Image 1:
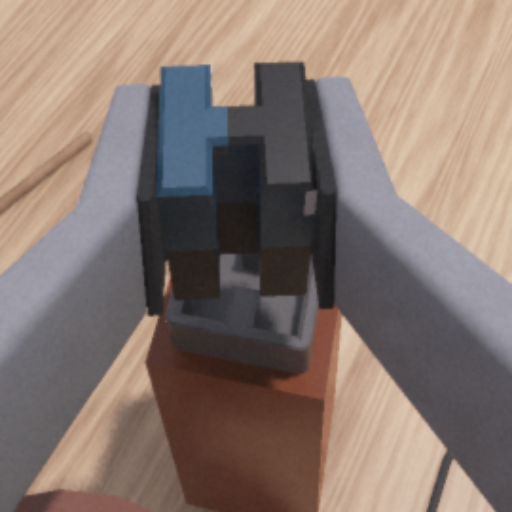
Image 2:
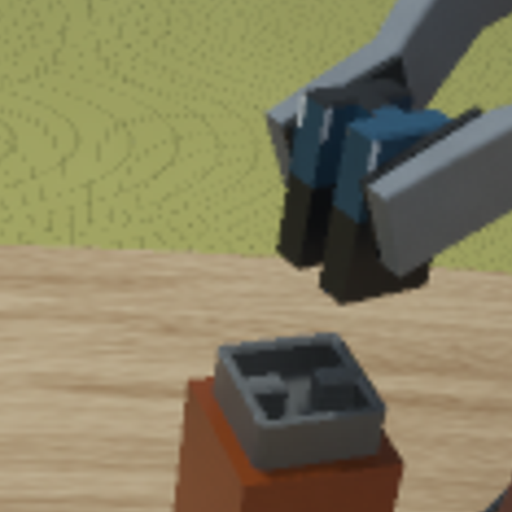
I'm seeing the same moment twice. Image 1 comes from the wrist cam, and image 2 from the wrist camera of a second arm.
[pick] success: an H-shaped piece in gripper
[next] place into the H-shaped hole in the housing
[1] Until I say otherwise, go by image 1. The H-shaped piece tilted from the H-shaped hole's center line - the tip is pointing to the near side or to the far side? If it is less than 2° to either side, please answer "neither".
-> far side
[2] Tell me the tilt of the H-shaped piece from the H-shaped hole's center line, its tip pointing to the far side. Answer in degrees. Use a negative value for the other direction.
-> +3.5
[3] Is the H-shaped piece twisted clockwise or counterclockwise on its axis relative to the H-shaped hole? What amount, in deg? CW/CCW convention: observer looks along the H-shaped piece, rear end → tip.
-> counterclockwise, 14.3°
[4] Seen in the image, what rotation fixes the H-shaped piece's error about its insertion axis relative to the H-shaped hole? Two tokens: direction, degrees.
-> clockwise 14.3
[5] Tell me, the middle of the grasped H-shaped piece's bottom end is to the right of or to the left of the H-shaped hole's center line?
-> left
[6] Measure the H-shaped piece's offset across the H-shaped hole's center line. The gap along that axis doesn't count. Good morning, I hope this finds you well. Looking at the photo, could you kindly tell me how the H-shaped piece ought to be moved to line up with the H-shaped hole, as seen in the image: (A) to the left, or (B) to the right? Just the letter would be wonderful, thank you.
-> B
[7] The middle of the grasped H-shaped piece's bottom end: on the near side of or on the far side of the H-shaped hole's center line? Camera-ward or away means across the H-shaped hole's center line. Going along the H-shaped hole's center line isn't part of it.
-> near side
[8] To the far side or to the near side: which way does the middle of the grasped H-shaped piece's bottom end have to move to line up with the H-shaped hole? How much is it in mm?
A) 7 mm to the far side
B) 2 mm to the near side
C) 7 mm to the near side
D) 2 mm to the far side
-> A
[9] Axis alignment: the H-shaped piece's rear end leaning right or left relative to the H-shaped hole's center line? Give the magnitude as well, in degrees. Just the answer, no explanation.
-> right, 1.4°
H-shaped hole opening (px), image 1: (250, 267)
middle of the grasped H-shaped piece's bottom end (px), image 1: (238, 238)
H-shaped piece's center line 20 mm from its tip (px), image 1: (236, 176)
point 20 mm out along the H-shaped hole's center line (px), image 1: (246, 211)
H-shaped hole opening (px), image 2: (301, 376)
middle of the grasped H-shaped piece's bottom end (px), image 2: (350, 272)
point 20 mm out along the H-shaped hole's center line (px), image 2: (314, 291)
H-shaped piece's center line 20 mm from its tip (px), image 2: (368, 177)
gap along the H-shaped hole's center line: 23 mm
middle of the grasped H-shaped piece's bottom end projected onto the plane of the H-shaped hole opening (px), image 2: (333, 371)
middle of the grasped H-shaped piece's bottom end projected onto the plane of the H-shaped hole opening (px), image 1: (244, 302)
